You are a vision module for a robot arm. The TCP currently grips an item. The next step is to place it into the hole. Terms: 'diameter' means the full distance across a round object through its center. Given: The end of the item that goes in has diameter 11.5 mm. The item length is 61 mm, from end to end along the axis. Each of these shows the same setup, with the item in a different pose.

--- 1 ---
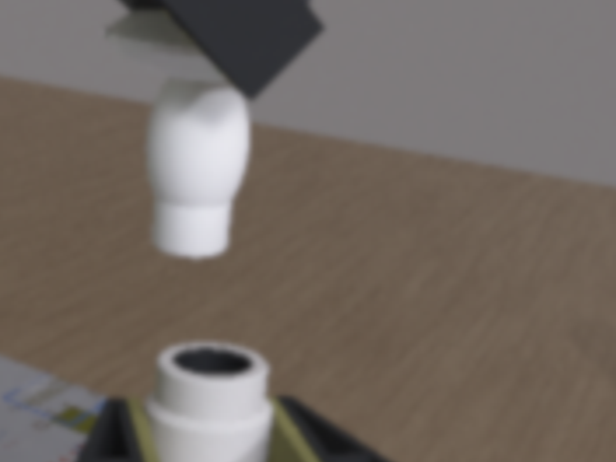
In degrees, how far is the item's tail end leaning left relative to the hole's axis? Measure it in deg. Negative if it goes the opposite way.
-1.1
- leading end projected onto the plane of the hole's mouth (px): (180, 364)
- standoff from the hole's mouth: 19.7 mm

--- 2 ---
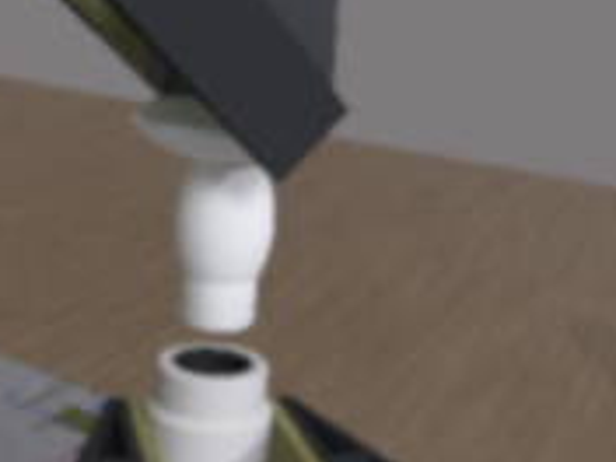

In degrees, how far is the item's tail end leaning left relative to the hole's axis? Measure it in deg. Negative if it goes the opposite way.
0.0
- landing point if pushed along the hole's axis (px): (212, 361)
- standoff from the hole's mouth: 7.1 mm

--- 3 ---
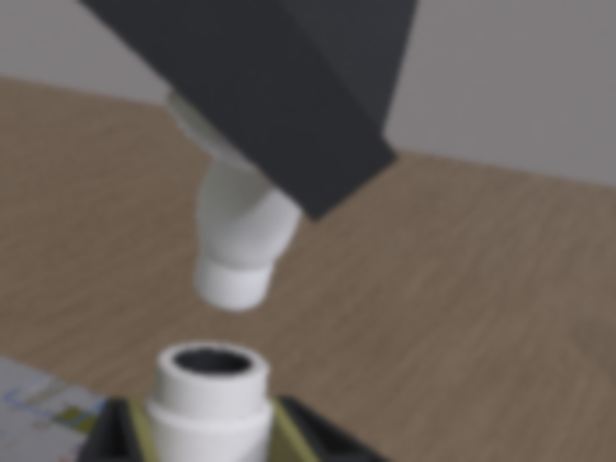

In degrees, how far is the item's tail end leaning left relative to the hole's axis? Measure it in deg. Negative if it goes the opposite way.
-7.5
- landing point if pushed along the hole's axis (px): (222, 361)
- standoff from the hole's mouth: 12.5 mm

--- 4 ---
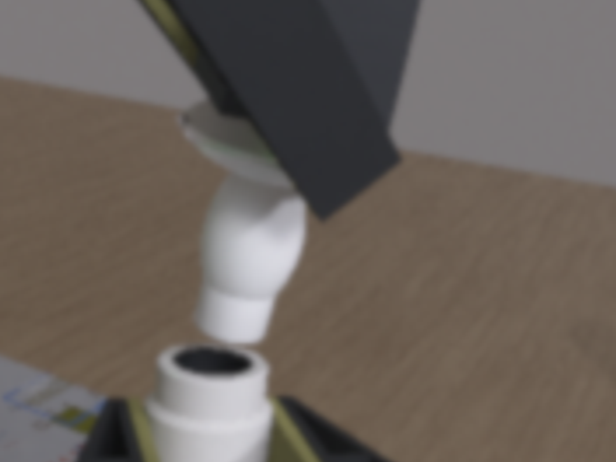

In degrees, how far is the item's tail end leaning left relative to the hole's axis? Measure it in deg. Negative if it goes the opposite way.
-9.2
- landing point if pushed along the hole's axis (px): (225, 362)
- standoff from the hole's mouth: 6.1 mm

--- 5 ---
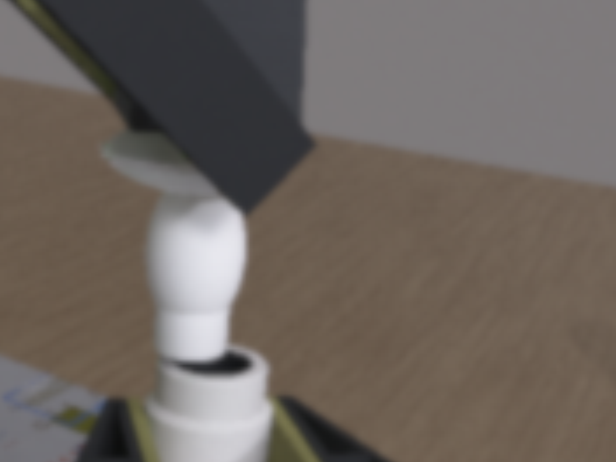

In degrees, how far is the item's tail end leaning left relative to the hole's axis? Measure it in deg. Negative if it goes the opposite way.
+0.8
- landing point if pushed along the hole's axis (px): (188, 362)
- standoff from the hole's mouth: 2.3 mm

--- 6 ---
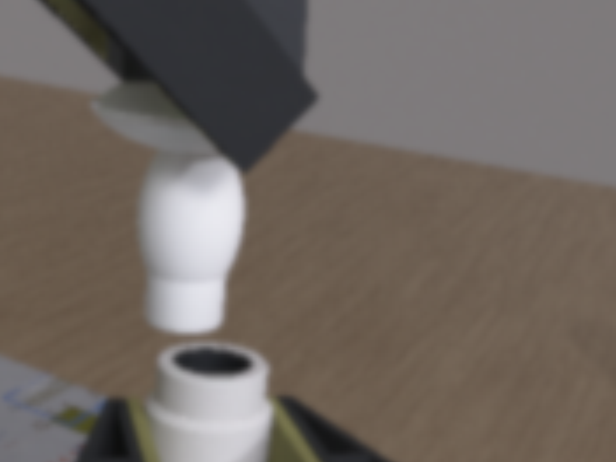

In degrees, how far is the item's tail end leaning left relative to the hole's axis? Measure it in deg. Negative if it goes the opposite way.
0.0
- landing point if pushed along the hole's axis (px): (178, 380)
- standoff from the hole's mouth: 9.8 mm

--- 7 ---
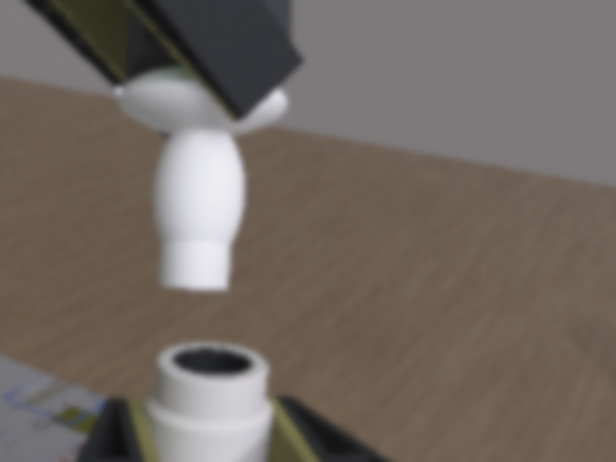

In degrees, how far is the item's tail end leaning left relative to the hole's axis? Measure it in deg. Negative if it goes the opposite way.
+1.0
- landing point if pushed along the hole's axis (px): (189, 338)
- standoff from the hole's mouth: 9.1 mm

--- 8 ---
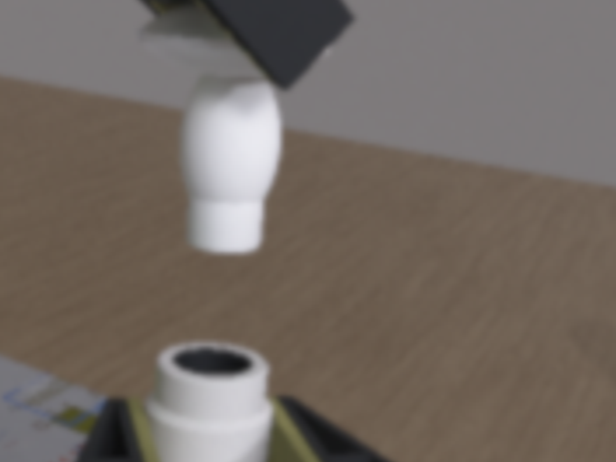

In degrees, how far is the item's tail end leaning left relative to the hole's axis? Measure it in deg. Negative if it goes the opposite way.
-0.1
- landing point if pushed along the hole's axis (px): (213, 361)
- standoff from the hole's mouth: 19.8 mm
